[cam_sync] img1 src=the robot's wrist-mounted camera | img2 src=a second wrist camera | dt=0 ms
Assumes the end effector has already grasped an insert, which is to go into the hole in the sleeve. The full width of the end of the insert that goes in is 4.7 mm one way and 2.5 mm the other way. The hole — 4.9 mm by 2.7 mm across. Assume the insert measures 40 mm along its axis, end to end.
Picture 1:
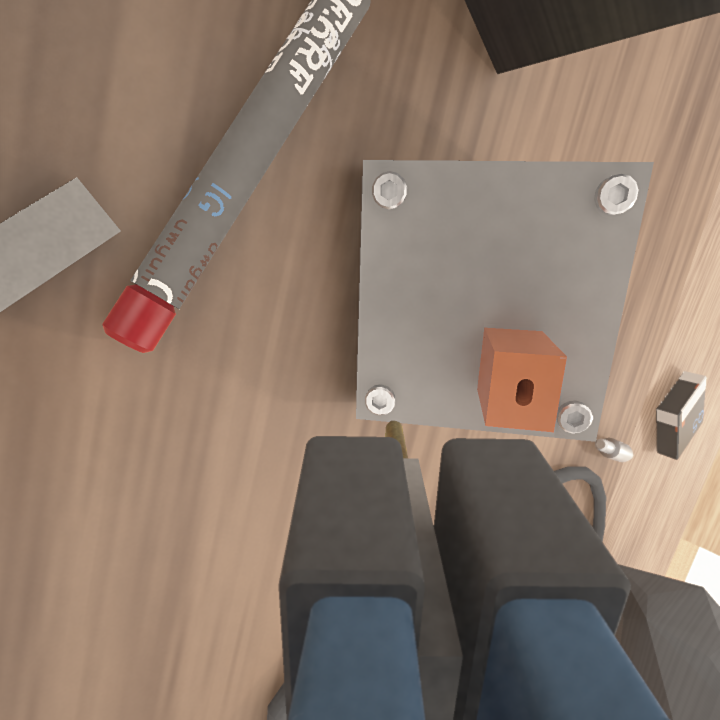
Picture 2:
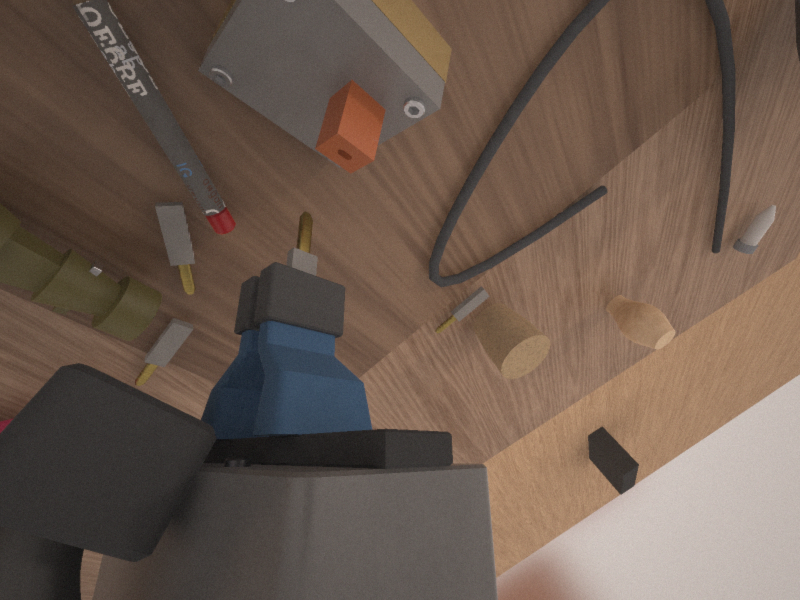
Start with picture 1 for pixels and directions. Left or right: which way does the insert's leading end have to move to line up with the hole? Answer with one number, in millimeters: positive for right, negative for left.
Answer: 21.3
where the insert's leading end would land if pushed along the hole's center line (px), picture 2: (315, 183)
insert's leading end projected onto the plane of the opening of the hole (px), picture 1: (399, 399)
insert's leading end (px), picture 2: (306, 213)
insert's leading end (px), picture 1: (392, 427)
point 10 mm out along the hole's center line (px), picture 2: (337, 183)

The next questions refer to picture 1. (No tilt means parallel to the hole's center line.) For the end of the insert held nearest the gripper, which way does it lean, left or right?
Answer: right

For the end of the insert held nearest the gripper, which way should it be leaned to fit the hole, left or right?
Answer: left
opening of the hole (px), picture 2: (344, 154)
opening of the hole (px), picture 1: (524, 392)
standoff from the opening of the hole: 11.8 mm
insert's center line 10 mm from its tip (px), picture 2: (304, 239)
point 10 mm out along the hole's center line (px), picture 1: (536, 415)
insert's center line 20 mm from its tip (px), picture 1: (405, 513)

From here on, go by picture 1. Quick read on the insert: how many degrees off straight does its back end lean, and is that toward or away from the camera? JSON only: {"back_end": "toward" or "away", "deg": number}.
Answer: {"back_end": "away", "deg": 6}

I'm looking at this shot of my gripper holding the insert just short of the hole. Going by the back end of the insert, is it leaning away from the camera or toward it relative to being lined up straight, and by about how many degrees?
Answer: Away from the camera, 6°

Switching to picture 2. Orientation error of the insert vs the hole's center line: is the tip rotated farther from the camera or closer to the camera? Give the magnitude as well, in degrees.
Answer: 7° farther
